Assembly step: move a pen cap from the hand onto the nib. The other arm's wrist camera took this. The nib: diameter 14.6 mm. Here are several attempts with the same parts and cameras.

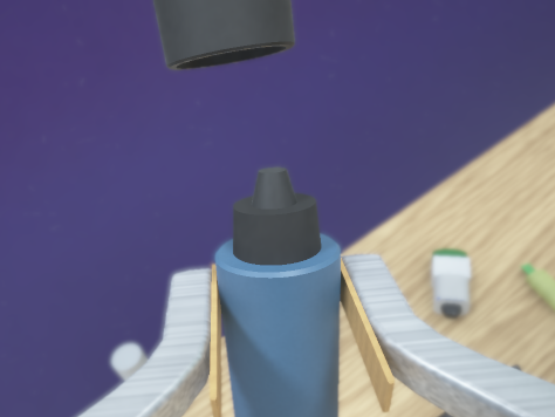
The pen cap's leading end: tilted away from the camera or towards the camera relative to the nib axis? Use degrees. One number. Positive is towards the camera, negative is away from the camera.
3
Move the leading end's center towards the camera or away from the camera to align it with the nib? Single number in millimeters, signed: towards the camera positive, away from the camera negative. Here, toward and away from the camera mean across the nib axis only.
2.6
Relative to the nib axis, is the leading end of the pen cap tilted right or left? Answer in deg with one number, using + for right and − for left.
4
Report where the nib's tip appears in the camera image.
[272, 170]
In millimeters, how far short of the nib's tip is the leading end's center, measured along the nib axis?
15.8 mm

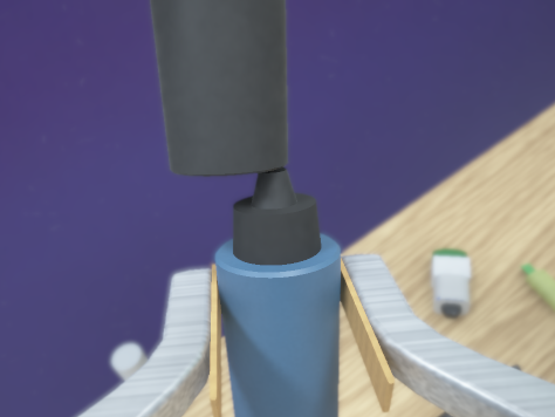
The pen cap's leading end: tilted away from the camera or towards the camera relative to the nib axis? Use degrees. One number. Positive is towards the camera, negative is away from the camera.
3
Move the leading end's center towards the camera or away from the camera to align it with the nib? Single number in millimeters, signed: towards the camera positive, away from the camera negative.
2.2
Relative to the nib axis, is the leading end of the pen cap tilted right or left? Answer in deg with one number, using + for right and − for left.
-2
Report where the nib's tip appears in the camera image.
[272, 170]
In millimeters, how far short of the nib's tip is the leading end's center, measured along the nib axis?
0.6 mm
